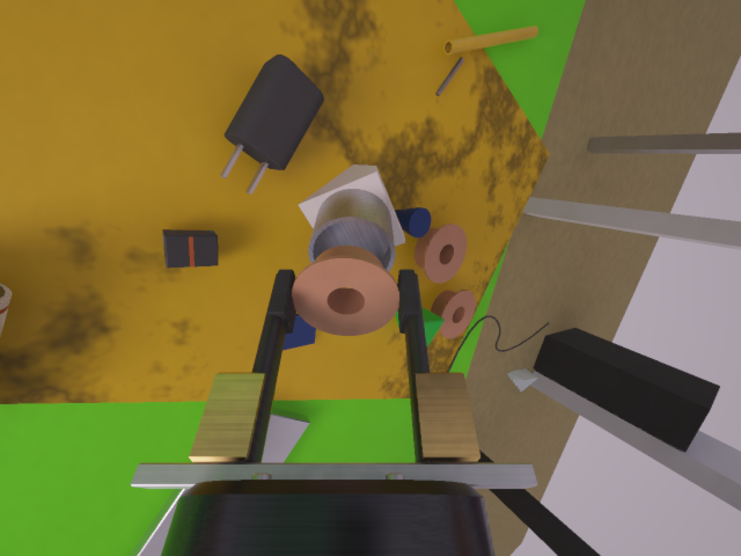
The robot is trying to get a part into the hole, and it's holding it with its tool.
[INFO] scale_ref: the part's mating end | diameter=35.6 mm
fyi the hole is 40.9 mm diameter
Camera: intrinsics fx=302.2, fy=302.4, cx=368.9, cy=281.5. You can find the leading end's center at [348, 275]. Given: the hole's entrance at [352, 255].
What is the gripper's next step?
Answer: It's lined up and straight, so push it straight in.

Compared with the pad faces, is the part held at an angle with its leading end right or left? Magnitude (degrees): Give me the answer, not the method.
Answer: 0 degrees
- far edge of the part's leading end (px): [346, 301]
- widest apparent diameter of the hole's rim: 78 px
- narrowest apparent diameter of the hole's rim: 63 px
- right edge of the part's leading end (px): [383, 278]
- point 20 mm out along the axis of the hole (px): [350, 280]
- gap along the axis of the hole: 14.7 mm
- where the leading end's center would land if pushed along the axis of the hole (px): [349, 257]
